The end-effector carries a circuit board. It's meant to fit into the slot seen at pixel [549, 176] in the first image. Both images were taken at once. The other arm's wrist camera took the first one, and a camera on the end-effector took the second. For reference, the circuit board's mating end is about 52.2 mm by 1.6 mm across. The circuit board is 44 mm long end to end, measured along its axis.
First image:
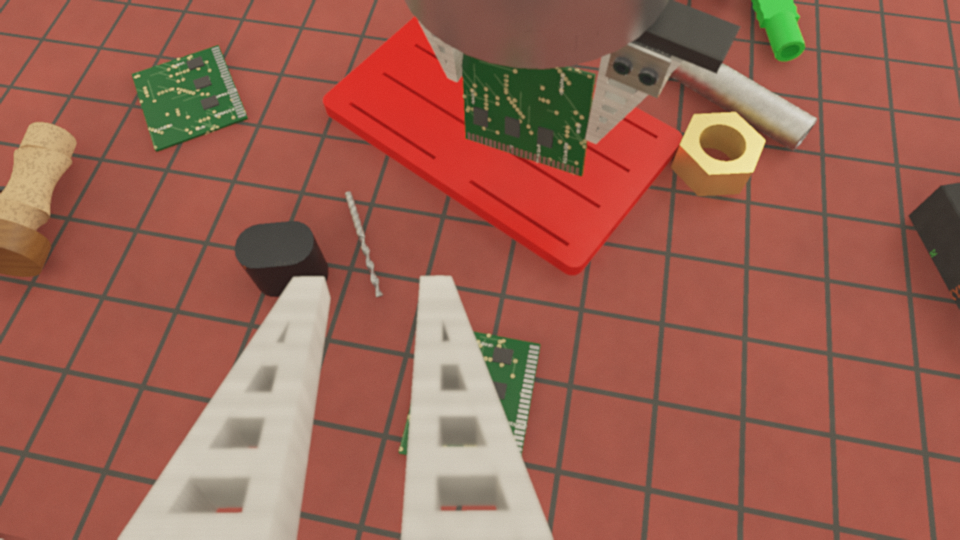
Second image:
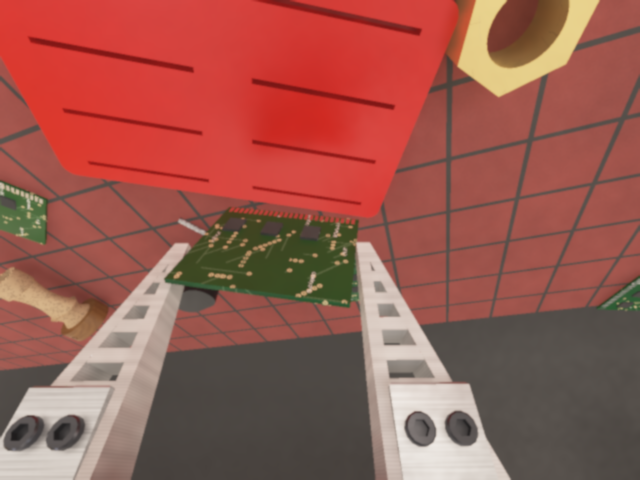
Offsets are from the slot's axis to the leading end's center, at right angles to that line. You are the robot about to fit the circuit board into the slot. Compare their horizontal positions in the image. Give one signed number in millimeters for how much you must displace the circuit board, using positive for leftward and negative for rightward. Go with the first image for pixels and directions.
-12.3 mm

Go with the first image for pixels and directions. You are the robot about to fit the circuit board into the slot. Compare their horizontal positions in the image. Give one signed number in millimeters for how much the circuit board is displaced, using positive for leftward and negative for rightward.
+12.3 mm

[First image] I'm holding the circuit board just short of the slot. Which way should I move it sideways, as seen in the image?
Right.

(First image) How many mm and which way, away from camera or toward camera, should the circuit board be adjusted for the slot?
9.2 mm away from the camera.

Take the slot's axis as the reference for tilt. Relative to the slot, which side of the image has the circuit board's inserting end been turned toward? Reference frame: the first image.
Right

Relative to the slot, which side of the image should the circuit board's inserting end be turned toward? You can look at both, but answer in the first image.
Left

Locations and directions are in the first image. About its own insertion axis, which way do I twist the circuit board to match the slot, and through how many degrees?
Clockwise, through 9 degrees.

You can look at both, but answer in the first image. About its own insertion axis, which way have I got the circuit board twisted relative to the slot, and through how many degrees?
Counterclockwise, through 9 degrees.

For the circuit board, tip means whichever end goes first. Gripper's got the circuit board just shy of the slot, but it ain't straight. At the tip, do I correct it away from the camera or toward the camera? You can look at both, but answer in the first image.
Away

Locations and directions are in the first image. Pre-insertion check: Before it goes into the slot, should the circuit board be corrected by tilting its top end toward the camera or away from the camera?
Its top end should be tilted 15° toward the camera.

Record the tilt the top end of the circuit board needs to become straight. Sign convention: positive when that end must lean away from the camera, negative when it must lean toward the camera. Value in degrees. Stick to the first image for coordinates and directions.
-15°
